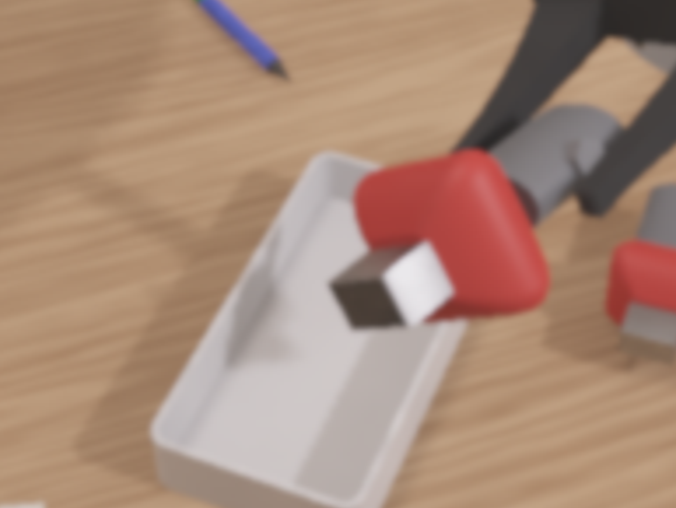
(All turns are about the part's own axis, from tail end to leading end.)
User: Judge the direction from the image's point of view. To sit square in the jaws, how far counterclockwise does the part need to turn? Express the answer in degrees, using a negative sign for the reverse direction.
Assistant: -19.2
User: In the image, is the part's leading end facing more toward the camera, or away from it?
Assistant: Toward
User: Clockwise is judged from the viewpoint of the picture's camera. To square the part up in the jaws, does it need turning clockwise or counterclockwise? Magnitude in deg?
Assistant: Clockwise, 19.2°
